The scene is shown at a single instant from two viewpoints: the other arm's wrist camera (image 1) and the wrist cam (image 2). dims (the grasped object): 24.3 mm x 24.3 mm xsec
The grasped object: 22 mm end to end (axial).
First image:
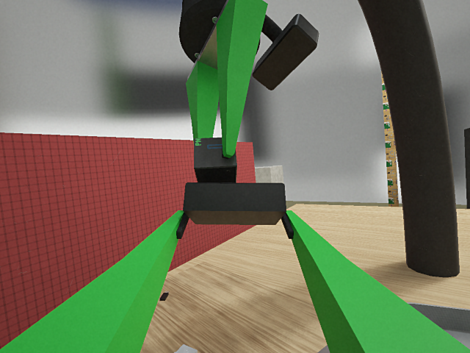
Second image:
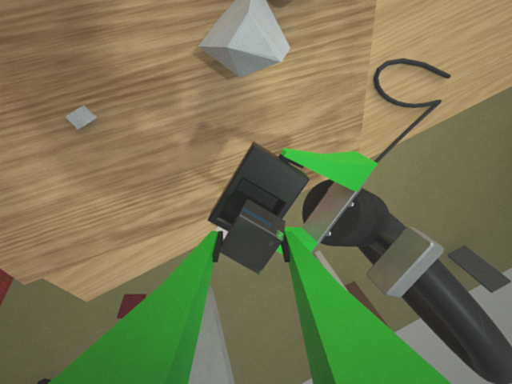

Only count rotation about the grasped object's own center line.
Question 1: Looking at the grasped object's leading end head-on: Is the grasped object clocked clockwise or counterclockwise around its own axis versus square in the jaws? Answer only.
Counterclockwise

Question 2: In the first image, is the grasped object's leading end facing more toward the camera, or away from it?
Toward

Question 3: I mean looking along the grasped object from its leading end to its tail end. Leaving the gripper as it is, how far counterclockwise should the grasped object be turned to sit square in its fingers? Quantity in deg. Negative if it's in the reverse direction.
-28.7
